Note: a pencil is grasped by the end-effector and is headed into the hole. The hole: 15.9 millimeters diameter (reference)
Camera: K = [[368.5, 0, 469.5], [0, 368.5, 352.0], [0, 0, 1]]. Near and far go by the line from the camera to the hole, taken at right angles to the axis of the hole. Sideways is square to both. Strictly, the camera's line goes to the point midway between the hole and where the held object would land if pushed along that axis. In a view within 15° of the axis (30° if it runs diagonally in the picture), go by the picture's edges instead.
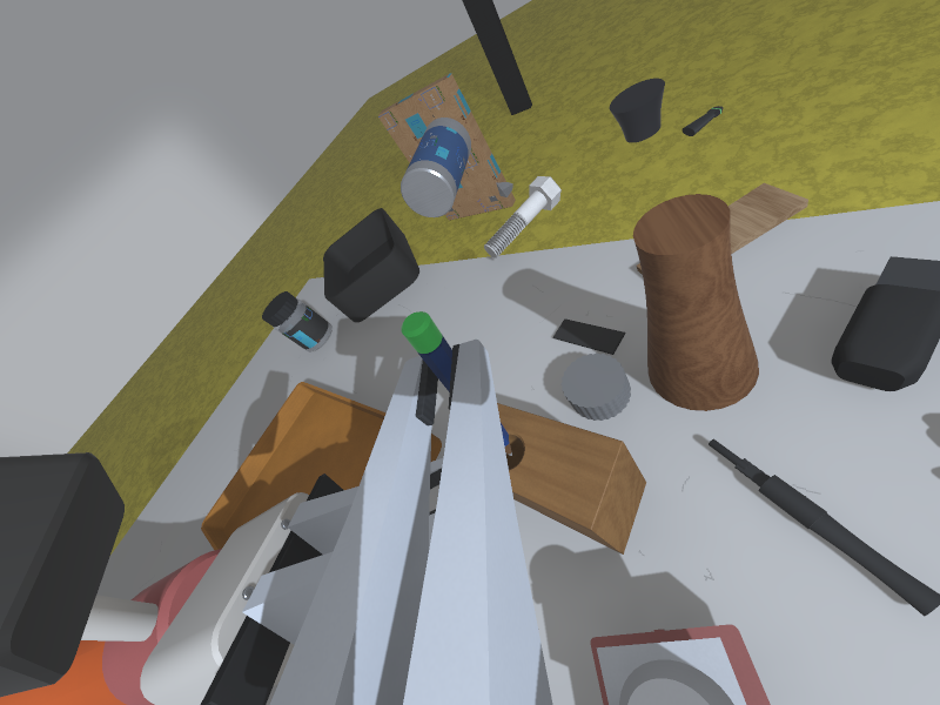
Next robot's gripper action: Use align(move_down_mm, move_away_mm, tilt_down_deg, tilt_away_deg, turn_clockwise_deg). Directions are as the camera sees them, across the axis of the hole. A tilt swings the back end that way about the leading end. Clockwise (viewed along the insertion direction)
align(0.0, 3.5, 6, 8, 0)

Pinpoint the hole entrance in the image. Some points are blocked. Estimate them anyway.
[506, 450]

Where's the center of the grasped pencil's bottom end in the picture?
[511, 455]

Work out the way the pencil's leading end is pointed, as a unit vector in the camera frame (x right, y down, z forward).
[0.35, 0.57, 0.75]

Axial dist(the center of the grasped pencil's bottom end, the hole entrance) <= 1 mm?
yes

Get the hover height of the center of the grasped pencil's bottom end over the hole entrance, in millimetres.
0.2 mm

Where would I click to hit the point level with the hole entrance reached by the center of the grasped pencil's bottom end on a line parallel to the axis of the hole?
[511, 455]
